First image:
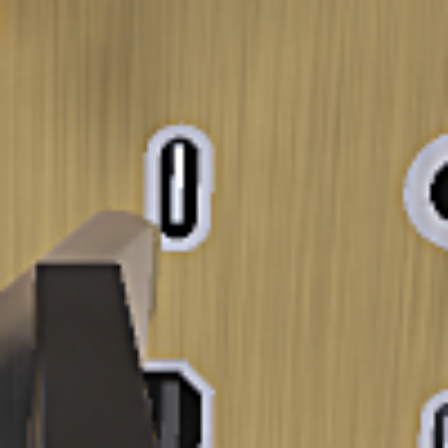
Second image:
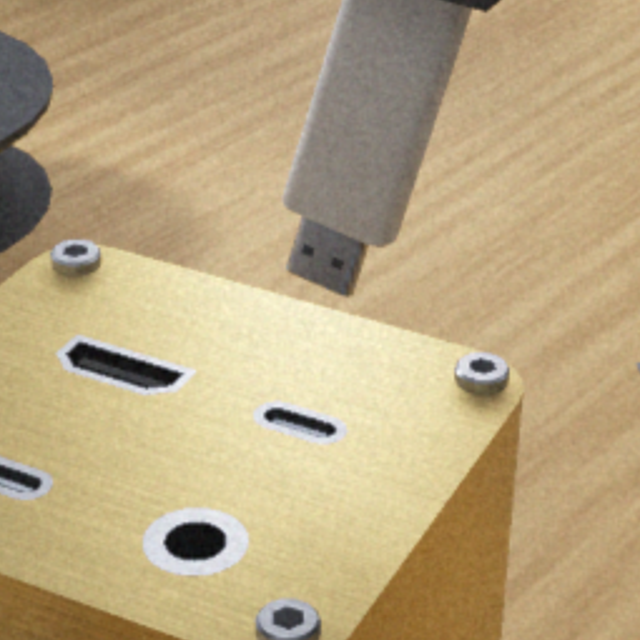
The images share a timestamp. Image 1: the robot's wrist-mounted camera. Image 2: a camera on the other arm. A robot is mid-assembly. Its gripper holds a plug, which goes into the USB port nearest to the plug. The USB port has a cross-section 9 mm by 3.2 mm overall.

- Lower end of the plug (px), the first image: [143, 271]
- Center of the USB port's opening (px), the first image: [178, 188]
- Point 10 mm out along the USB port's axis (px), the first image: [185, 239]
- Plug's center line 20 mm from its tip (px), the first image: [65, 345]
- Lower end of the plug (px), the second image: [318, 282]
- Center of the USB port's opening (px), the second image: [300, 422]
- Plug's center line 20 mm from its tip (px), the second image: [373, 111]
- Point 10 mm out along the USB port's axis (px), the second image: [300, 349]
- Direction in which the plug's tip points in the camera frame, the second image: [-0.29, 0.90, 0.33]
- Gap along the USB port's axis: 16.7 mm
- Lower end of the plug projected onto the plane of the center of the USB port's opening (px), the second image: [316, 407]
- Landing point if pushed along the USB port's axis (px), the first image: [134, 184]

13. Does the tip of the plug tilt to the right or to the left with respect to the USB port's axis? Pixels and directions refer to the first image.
Right

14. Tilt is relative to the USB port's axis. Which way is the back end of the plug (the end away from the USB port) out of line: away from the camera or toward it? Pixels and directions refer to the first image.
Toward it

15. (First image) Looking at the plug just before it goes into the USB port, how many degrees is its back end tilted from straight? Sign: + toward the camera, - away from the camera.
+11.4°
